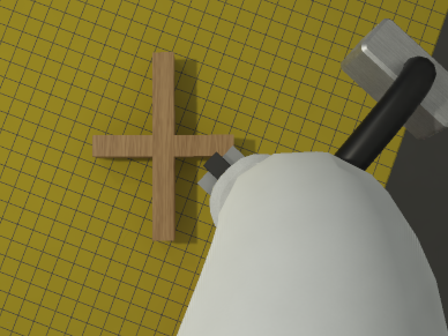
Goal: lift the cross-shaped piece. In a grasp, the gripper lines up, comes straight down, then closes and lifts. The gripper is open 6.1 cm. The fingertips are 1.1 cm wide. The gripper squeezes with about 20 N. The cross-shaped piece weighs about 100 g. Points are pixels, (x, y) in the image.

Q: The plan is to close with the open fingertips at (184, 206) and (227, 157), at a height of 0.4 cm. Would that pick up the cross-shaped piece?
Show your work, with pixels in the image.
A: Way in: a finger hits the cross-shaped piece at (225, 151).
Answer: No
